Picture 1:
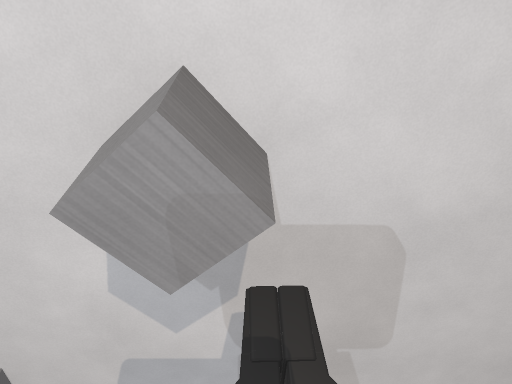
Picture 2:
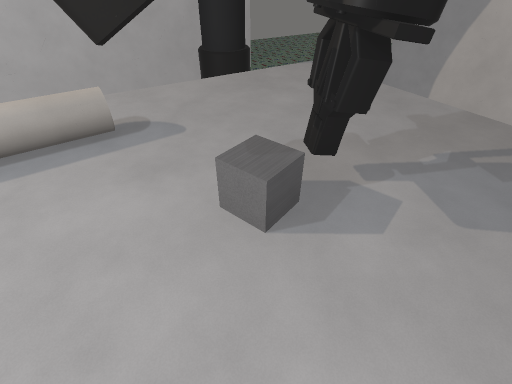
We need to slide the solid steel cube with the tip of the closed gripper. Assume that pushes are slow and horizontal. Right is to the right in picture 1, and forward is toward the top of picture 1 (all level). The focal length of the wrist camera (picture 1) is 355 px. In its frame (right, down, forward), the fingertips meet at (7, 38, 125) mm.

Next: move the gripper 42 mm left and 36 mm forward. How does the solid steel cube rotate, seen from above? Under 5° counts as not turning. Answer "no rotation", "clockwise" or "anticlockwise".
clockwise

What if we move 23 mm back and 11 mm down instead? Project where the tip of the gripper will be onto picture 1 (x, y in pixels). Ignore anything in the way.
(272, 317)

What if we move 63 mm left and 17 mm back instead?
(107, 336)

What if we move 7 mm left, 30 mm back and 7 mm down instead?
(255, 336)

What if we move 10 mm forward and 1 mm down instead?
(276, 279)

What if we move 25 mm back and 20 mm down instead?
(270, 302)
